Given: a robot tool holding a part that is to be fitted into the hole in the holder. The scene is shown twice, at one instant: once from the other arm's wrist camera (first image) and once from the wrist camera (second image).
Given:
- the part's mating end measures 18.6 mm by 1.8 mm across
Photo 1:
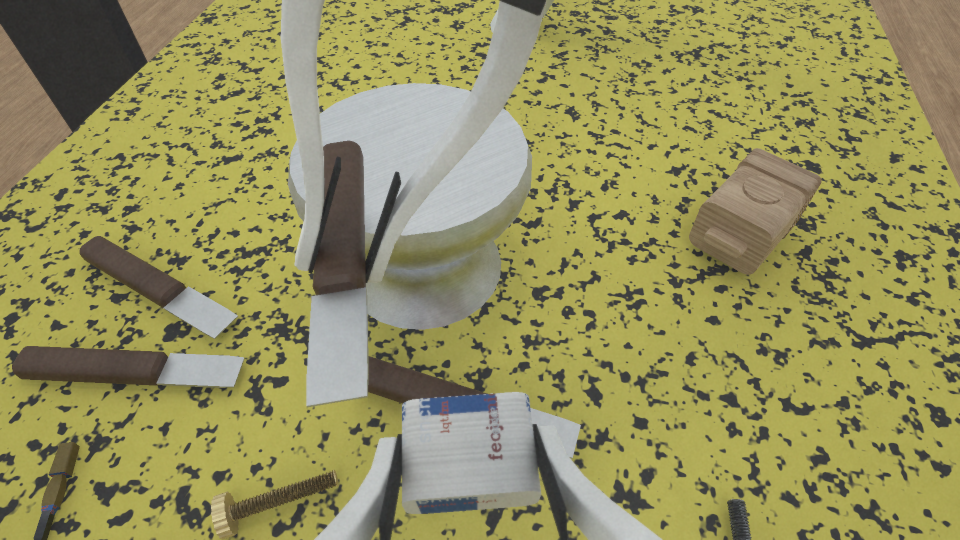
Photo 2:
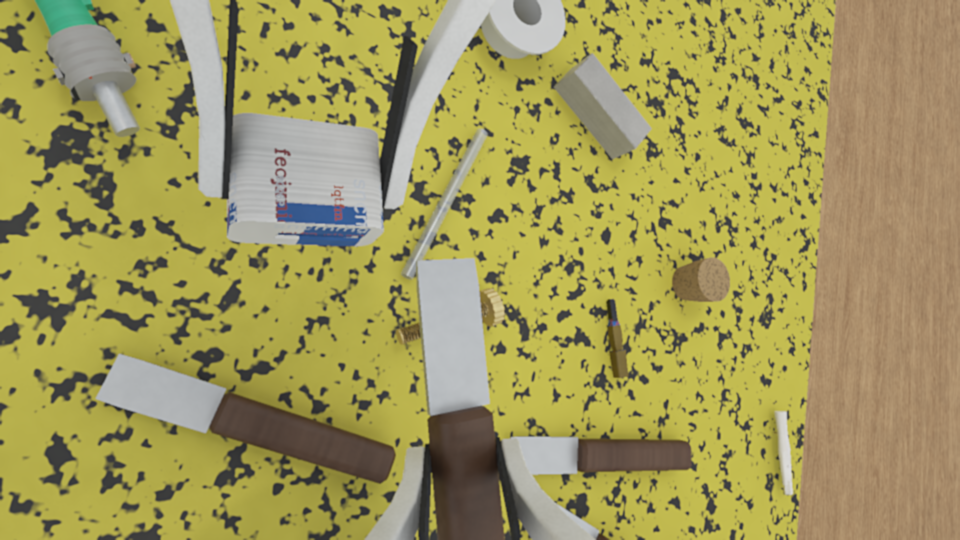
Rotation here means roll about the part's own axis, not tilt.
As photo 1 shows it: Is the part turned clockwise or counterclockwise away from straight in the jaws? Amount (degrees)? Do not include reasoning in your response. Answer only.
28° counterclockwise
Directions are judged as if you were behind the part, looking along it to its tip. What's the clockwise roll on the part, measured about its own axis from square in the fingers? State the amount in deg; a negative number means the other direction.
+28
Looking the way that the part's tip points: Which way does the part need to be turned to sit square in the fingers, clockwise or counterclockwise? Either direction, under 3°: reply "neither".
counterclockwise
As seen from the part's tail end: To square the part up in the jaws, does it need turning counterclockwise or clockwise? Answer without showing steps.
counterclockwise
